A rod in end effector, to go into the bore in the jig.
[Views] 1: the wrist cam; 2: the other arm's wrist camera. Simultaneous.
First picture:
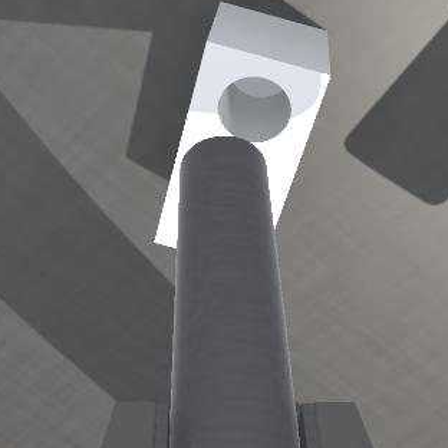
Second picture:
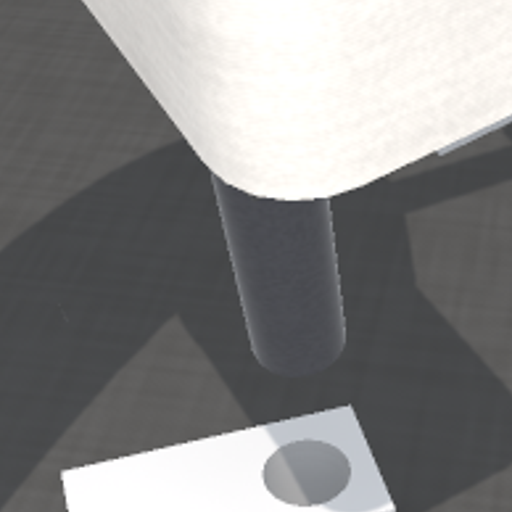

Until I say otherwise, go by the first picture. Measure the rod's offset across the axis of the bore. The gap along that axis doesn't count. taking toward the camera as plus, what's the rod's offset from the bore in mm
+1.9 mm
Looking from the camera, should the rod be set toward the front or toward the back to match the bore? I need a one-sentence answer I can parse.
It should be set toward the back.
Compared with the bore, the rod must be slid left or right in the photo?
Right
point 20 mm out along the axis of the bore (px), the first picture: (248, 147)
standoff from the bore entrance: 32.8 mm
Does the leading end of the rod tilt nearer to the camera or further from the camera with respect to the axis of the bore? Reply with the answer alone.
nearer
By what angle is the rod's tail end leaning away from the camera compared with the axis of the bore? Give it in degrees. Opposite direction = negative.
7
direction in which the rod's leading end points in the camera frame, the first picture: [0.00, -0.60, 0.80]
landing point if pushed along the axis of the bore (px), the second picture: (306, 453)
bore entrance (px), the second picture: (306, 472)
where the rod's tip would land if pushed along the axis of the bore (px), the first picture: (236, 100)
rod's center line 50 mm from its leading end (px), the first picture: (230, 359)
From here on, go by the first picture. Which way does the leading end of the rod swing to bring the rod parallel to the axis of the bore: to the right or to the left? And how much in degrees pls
right, 8°
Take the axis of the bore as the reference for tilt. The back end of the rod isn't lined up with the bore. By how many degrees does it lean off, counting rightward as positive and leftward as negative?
+8°
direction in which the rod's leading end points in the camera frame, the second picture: [0.03, 0.57, 0.82]
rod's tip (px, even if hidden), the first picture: (223, 164)
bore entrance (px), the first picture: (254, 110)
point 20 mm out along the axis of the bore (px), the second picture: (303, 407)
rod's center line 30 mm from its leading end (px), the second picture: (281, 245)
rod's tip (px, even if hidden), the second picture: (299, 344)
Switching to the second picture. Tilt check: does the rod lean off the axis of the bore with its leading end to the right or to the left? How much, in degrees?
right, 4°
